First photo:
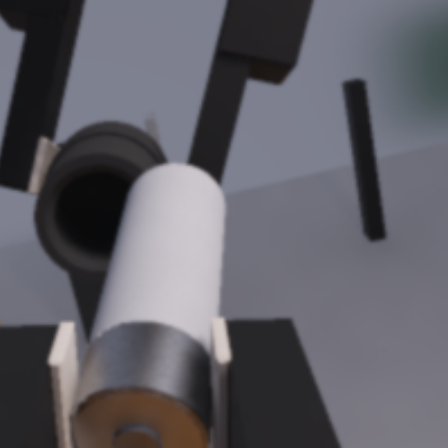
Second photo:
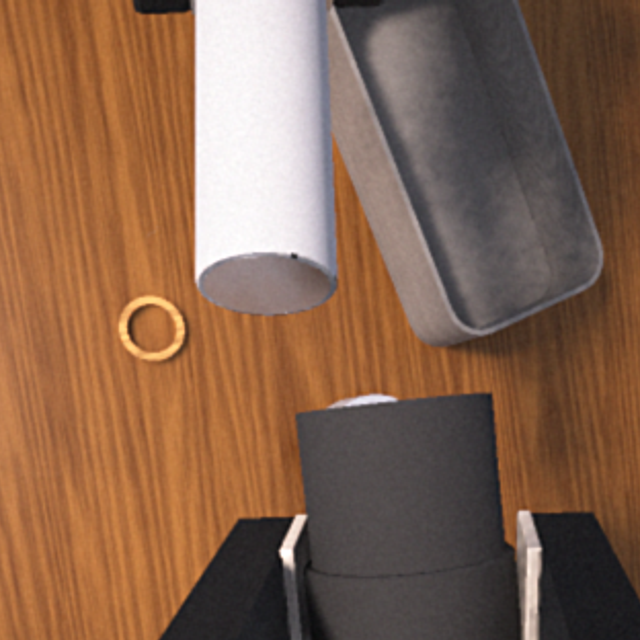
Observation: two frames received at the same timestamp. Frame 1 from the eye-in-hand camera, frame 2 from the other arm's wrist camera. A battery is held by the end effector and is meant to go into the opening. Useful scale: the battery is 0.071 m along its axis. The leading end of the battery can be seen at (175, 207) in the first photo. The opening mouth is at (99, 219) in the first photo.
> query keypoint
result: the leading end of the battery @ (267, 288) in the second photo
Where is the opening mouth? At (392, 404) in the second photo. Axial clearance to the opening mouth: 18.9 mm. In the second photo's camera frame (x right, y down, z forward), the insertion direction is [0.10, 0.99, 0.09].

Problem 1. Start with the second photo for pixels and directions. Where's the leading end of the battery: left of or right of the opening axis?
left
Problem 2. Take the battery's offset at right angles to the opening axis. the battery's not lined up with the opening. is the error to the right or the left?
to the left
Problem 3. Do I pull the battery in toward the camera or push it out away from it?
Push it out away from the camera, 9.1 mm.
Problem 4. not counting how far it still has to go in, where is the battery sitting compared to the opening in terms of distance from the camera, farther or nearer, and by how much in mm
nearer, 9.1 mm
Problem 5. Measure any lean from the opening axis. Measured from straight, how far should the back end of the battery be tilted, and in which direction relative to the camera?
15°, toward the camera
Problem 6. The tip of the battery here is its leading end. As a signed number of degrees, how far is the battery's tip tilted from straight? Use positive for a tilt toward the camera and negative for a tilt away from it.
+15°
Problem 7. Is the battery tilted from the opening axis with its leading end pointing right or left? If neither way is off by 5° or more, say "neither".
neither
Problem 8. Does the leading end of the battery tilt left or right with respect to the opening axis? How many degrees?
left, 4°
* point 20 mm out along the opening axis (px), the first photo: (91, 243)
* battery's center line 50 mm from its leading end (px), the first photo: (151, 354)
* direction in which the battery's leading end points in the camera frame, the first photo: [0.19, -0.59, 0.78]
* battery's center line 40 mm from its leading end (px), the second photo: (262, 53)
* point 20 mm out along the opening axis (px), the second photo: (380, 280)
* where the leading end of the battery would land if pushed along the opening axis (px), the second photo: (281, 414)
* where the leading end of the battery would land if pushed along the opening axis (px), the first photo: (174, 187)
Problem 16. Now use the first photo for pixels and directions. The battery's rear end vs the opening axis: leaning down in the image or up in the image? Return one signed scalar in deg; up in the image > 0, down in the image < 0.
-15
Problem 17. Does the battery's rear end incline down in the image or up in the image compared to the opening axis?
down
